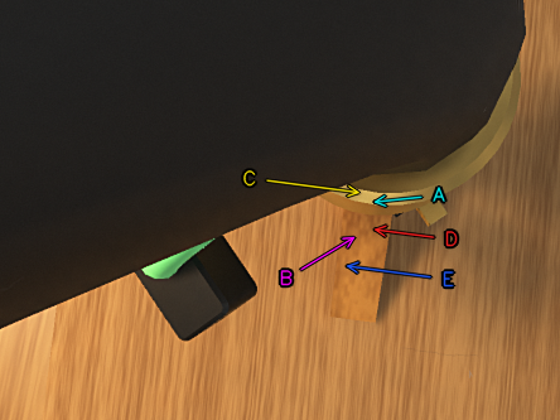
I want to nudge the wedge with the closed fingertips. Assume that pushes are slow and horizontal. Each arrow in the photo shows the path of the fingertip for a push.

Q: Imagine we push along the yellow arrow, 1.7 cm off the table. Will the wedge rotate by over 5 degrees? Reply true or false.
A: true
